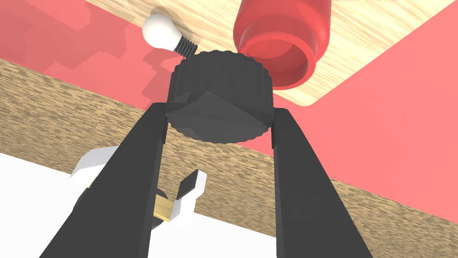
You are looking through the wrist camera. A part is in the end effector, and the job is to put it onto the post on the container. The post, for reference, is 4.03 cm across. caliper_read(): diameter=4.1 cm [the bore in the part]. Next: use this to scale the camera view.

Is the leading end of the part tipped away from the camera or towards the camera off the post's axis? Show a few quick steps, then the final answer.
If it were straight, the part would be seen about 51° from end-on
It's seen about 53° from end-on
Its rear end leans 53 - 51 = 2° away from the camera, so its leading end points towards the camera
=> Towards
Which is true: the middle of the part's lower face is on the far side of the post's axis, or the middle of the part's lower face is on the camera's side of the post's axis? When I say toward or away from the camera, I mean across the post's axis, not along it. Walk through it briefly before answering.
Leading end at (221, 86), post at (274, 65)
Gap along the axis ≈ 22.8 mm
Pushed straight on, it lands at (231, 52)
Its miss has a component of 3.0 px towards the camera
Scale that way ≈ 1.45 px/mm
Offset = 3.0 / 1.45 = 2.1 mm
=> Camera's side
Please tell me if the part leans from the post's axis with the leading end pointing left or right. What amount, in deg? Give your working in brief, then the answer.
Leading end at (221, 86)
10 mm back along its center line: (220, 104)
If it were straight, that would be at (216, 103)
The difference has a component of 4.1 px right
At about 2.23 px/mm, that's 4.1 / 2.23 = 1.8 mm
Its rear end leans asin(1.8 / 10) = 10° that way, so its leading end points left
=> 10° left
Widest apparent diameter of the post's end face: 77 px
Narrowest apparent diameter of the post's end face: 55 px
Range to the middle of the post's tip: 14.9 cm
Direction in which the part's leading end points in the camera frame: [0.03, -0.88, 0.48]
